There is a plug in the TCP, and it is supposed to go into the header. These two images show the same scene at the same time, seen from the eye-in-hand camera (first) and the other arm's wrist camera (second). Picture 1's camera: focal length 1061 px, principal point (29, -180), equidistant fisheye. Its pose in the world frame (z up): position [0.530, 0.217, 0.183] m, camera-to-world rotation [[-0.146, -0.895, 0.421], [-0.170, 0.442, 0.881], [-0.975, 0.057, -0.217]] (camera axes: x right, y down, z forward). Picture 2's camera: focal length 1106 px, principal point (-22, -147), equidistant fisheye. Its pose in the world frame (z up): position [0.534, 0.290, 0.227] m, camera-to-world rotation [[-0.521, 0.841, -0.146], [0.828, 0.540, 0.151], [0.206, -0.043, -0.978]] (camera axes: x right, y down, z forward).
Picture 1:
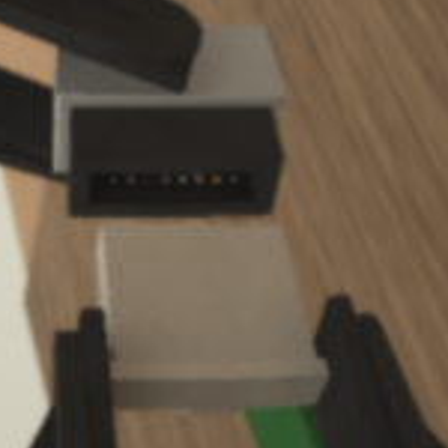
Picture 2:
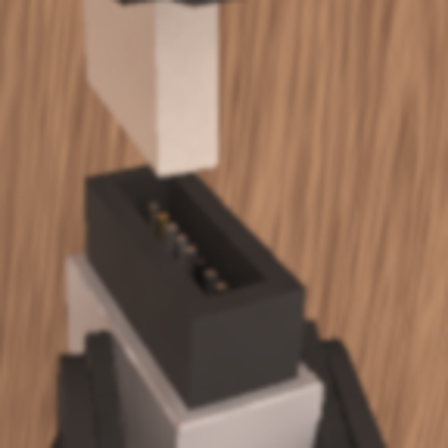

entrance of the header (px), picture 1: (175, 189)
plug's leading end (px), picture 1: (188, 237)
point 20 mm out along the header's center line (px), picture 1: (193, 324)
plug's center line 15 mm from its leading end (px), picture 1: (208, 349)
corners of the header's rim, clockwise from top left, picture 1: (90, 172), (263, 171), (256, 203), (88, 205)
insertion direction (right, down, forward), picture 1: [0.01, -0.42, 0.91]
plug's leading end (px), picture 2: (147, 122)
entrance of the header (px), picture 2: (185, 228)
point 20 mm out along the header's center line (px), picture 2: (186, 6)
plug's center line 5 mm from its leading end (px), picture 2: (145, 63)
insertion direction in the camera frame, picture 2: [0.07, 0.98, 0.21]
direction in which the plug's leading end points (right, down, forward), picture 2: [0.07, 0.98, 0.18]
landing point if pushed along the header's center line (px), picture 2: (147, 237)
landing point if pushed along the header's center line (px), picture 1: (178, 167)
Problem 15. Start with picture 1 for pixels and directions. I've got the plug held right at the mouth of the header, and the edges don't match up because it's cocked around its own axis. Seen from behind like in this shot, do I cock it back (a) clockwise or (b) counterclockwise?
b
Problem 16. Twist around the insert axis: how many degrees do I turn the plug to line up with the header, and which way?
4°, counterclockwise
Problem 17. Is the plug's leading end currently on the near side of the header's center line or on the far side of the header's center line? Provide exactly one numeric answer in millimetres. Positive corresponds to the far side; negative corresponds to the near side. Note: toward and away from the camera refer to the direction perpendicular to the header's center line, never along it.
-3.4
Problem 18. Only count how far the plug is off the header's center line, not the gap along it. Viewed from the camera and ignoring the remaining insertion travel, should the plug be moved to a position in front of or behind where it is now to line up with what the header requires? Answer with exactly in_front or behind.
behind
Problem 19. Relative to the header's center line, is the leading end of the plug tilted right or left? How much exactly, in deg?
2° left
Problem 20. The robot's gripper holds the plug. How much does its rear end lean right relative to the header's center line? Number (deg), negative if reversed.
2
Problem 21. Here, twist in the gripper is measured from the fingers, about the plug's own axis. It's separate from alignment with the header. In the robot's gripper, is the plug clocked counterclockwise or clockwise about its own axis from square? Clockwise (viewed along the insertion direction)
clockwise
